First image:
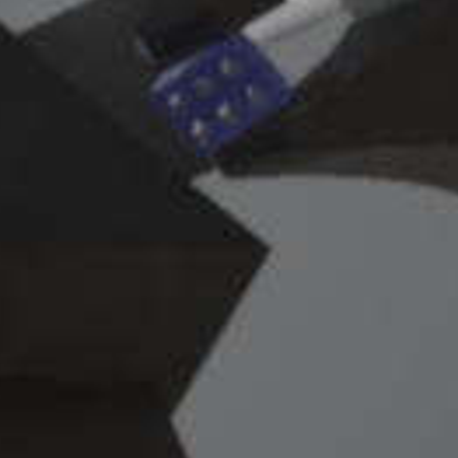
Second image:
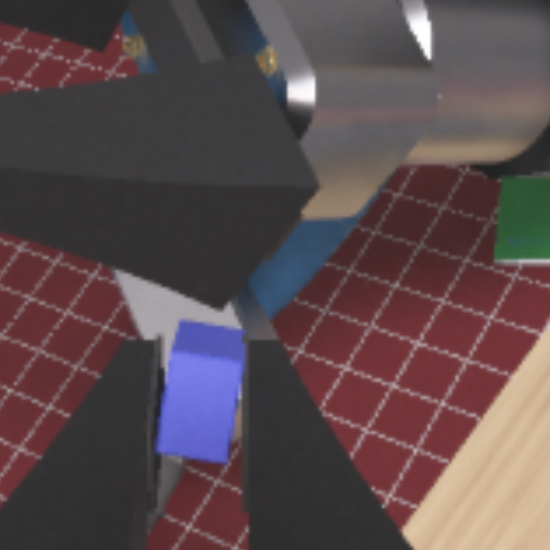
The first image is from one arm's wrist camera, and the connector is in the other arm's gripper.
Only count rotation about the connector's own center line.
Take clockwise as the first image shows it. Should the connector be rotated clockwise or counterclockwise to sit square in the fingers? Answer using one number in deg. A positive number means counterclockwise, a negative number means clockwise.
-9
